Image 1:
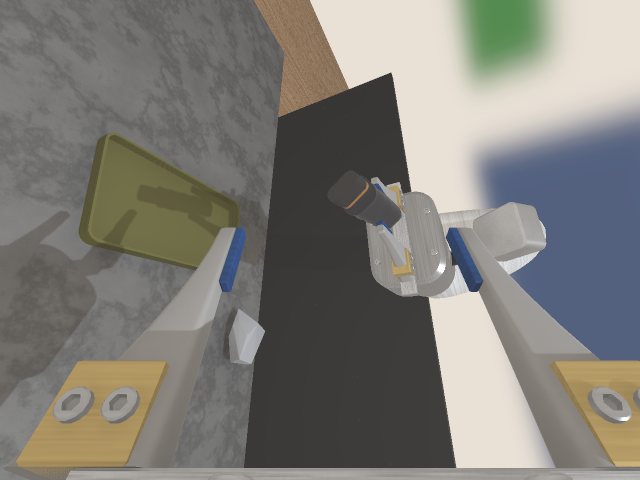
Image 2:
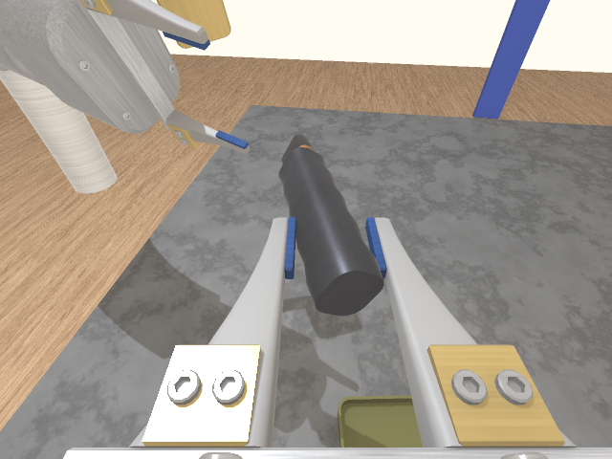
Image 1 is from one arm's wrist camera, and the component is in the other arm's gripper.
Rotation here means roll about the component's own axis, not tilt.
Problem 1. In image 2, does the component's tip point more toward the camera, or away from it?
away
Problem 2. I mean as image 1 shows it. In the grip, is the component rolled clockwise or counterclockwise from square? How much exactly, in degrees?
counterclockwise, 32°
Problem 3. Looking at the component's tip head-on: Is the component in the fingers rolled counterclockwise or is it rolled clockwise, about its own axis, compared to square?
counterclockwise
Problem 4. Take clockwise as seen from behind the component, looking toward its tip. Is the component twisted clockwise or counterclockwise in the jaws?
clockwise
